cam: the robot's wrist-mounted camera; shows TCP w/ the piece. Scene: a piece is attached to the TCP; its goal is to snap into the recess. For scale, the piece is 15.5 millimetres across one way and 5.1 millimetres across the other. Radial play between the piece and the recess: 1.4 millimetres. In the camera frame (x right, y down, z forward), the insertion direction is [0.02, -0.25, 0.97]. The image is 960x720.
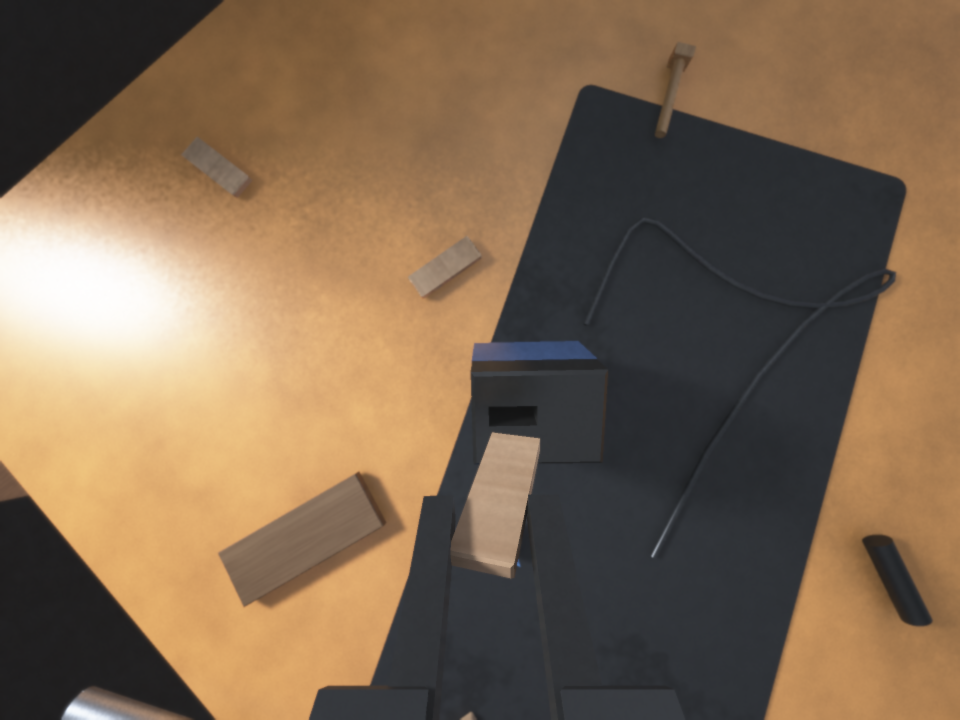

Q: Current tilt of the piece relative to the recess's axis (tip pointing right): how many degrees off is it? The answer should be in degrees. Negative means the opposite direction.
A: 16
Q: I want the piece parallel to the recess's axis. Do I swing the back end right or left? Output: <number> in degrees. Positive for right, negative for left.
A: 16
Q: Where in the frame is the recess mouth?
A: (513, 416)
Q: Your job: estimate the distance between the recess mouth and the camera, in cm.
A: 15.2 cm
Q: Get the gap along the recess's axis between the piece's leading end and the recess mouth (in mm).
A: 22 mm
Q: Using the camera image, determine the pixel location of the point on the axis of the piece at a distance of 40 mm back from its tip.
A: (485, 548)
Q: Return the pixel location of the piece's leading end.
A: (516, 440)
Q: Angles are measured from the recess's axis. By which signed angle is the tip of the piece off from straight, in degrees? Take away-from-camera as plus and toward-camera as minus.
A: -12°
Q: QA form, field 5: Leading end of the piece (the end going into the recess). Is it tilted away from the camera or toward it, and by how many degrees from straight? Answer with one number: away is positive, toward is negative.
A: -12°
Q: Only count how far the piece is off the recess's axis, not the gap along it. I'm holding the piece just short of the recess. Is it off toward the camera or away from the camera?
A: It's off toward the camera.
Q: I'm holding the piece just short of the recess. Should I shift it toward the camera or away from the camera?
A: I should shift it away from the camera.
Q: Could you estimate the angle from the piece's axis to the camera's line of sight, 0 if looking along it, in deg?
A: 41°
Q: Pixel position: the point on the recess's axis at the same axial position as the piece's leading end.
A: (517, 443)
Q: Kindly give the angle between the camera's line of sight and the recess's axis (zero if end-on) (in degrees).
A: 23°
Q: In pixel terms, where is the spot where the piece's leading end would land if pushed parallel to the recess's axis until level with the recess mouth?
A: (511, 413)
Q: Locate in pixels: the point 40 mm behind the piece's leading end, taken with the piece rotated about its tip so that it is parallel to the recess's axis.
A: (529, 519)
